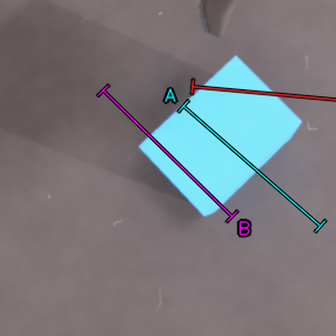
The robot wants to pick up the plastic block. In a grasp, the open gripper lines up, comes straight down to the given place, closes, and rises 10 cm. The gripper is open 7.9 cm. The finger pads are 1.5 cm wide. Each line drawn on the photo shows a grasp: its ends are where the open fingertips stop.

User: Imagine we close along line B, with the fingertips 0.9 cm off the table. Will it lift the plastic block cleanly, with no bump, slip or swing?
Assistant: Yes.
